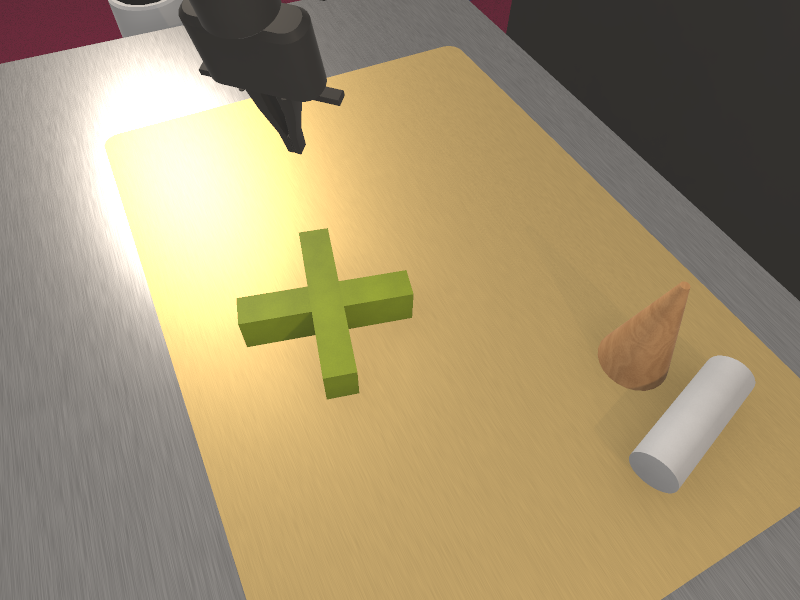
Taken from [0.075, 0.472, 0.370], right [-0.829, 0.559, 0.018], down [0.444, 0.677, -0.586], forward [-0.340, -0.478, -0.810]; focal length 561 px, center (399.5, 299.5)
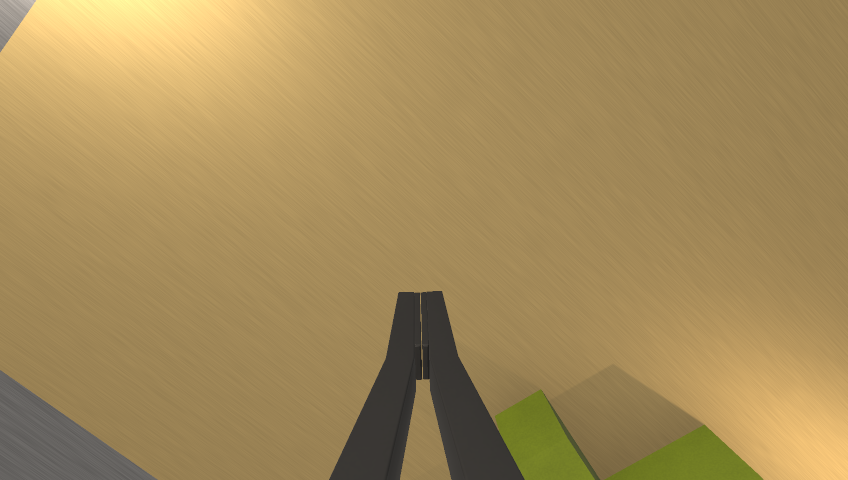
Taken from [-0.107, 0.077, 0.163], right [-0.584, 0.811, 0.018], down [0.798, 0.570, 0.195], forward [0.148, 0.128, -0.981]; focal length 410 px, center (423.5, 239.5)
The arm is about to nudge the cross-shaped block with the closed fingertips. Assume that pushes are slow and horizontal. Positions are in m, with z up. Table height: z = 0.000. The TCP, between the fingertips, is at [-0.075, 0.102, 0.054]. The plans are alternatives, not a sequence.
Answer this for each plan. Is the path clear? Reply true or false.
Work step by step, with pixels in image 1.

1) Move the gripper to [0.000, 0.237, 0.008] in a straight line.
Path of the gripper's tip: [297, 147] to [301, 325]
Height above the table: 0.054 m to 0.008 m
After 0.075 m, a finger hits the cross-shaped block at [301, 232].
Answer: false

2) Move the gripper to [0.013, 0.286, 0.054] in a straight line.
Path of the gripper's tip: [297, 147] to [310, 349]
Height above the table: 0.054 m to 0.054 m
Nothing is in the way.
Answer: true
